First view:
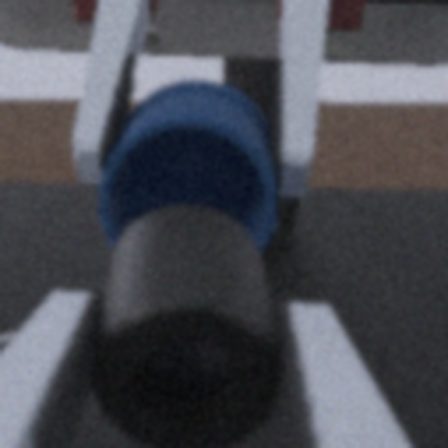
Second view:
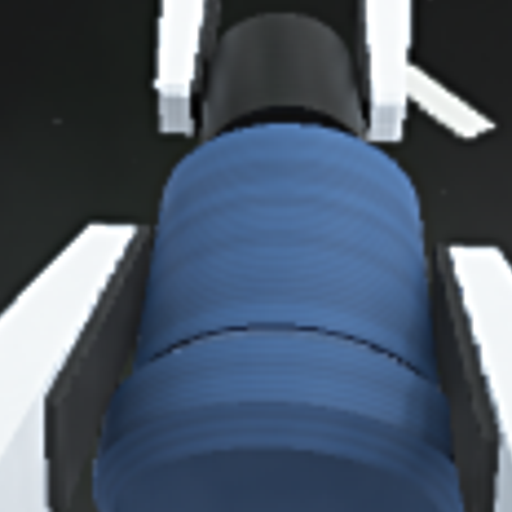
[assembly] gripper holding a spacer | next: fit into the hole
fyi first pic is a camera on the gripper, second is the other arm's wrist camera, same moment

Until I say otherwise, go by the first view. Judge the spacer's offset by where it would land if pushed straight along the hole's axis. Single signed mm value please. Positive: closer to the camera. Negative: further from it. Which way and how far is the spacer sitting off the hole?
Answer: -6

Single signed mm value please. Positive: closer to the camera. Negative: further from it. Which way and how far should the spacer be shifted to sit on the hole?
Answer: 6

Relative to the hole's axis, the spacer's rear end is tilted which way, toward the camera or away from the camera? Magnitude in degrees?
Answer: Away, 8.1 degrees

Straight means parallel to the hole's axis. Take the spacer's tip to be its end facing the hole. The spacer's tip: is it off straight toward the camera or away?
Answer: Toward, by 8.1°.

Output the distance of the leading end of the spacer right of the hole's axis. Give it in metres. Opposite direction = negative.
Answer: 0.001

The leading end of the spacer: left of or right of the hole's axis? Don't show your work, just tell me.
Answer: Right

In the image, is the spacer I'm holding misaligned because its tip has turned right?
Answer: No

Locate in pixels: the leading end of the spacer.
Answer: (186,273)

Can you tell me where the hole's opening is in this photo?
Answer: (186,204)

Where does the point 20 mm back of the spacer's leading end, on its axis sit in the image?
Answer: (186,373)

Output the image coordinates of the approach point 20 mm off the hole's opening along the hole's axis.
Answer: (177,254)

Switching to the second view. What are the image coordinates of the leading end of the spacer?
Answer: (284,178)

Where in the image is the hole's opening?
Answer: (289,215)

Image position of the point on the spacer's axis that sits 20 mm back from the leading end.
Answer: (280,83)

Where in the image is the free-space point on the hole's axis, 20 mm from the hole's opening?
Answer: (293,83)

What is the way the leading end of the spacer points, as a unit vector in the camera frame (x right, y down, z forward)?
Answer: [-0.02, 0.49, -0.87]

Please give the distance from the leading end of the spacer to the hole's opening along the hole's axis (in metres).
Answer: 0.011 m

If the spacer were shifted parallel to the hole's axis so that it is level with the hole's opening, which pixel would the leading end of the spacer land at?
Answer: (281,254)

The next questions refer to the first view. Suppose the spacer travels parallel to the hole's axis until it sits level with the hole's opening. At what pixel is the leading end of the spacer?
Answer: (190,245)
